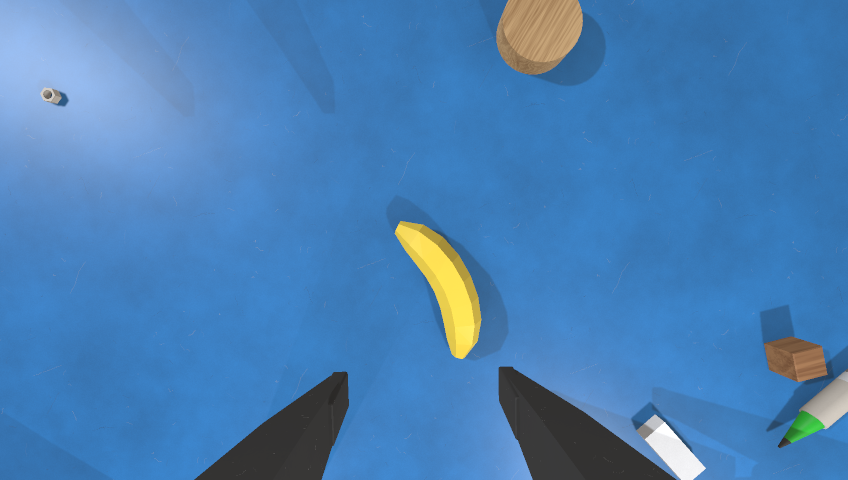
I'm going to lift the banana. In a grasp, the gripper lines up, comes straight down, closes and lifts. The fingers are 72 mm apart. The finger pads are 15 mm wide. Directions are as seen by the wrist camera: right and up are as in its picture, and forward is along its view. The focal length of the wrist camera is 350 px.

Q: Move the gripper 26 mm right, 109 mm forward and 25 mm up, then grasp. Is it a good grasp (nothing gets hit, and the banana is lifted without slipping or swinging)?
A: Yes

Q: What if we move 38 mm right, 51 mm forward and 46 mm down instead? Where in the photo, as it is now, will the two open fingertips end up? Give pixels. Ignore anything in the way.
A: (427, 427) and (542, 423)

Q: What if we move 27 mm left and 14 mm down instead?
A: (291, 418) and (441, 413)

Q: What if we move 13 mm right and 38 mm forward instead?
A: (385, 361) and (507, 357)

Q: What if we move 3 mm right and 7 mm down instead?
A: (353, 402) and (503, 397)
